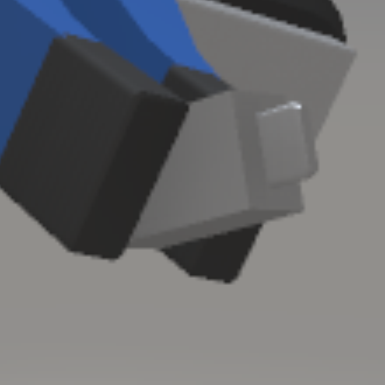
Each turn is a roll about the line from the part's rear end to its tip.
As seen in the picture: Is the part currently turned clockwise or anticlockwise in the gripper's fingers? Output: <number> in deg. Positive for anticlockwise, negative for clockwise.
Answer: 7
